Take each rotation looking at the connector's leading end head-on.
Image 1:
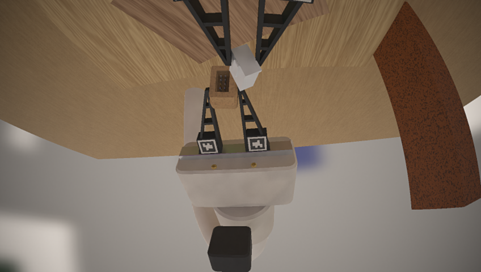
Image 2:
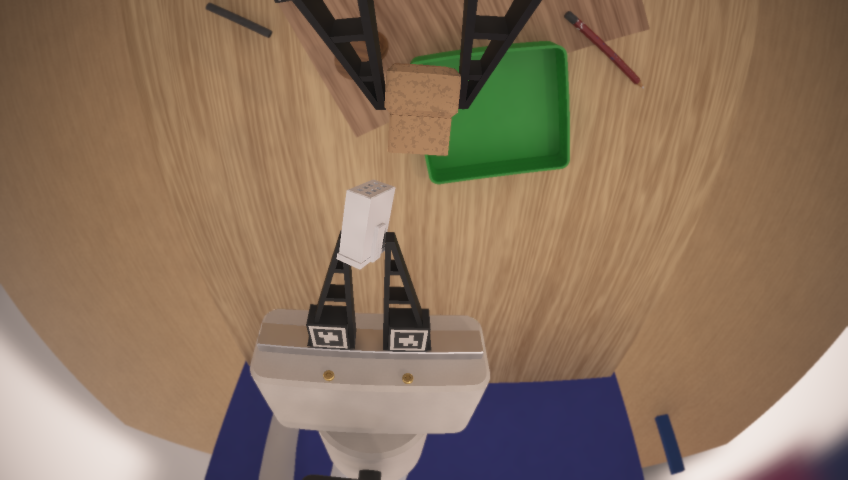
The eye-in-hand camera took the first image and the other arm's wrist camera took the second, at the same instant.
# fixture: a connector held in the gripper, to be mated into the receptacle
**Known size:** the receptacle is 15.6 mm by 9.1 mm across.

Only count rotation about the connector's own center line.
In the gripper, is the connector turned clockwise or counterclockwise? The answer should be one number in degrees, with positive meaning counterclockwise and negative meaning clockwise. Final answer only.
-28
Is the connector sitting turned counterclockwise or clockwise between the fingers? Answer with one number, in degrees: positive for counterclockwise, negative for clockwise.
-28
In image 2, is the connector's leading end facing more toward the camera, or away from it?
toward
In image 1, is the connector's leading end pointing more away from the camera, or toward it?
away
